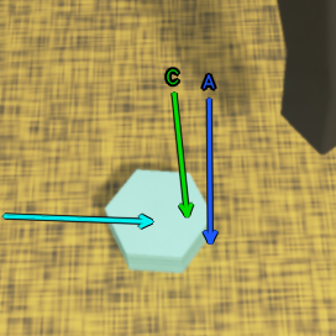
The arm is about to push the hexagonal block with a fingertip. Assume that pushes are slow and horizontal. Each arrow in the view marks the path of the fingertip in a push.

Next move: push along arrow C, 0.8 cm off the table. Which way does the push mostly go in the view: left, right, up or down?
down

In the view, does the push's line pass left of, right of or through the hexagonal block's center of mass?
Right of it

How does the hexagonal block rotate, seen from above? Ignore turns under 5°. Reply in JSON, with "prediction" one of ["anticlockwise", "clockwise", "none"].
{"prediction": "clockwise"}
